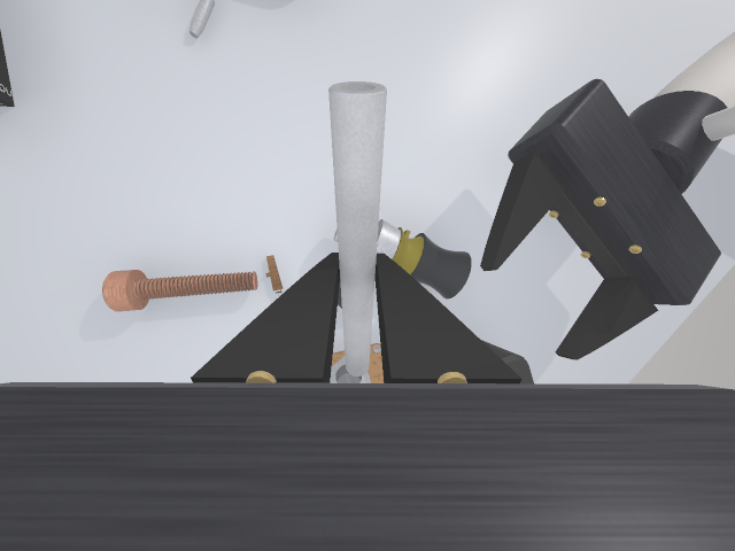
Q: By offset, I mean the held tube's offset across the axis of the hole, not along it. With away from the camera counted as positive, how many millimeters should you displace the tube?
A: -6 mm
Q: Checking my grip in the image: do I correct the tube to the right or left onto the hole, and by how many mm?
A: Left, 5 mm
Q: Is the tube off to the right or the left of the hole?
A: It's off to the right.
